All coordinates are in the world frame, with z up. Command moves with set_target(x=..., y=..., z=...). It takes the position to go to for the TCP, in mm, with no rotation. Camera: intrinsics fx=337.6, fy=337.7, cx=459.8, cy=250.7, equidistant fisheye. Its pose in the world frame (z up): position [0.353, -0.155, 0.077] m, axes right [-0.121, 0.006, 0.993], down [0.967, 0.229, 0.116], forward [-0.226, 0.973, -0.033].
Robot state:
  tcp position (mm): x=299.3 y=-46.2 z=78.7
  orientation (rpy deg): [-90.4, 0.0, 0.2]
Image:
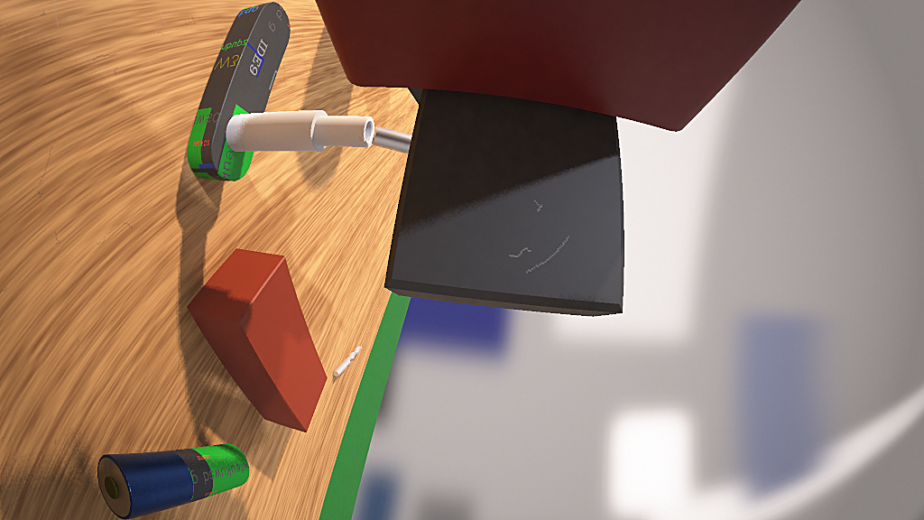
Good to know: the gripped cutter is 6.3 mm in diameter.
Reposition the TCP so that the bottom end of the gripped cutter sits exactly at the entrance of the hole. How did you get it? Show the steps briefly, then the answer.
Now at x=299.3 y=-46.2 z=78.7
Move by x=-2.0 y=1.3 z=-2.3
x: 299.3 - 2.0 = 297.3
y: -46.2 + 1.3 = -44.9
z: 78.7 - 2.3 = 76.4
Final answer: set_target(x=297.3, y=-44.9, z=76.4)

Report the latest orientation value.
[-90.4, 0.0, 0.2]
